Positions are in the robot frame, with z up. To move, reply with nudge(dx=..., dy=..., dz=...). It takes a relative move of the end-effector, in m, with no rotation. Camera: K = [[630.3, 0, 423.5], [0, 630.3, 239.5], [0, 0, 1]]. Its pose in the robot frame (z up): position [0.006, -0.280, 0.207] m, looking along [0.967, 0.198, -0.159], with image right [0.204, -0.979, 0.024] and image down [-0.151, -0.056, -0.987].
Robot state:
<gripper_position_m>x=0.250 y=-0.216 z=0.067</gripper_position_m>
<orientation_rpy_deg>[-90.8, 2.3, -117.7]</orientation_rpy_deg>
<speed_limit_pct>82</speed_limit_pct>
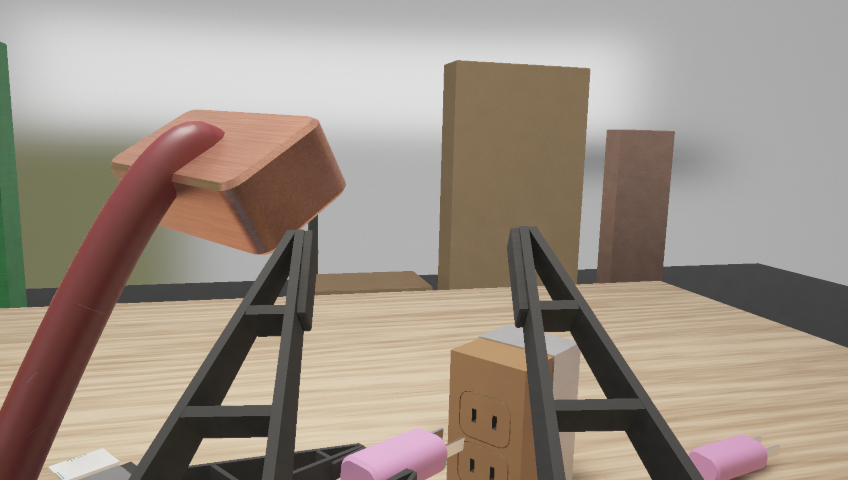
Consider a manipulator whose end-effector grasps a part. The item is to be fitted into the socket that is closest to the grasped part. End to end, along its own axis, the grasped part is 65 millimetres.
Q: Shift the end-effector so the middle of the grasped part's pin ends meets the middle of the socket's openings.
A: nudge(dx=0.023, dy=-0.013, dz=0.001)
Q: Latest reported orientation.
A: [-90.8, 2.3, -117.7]
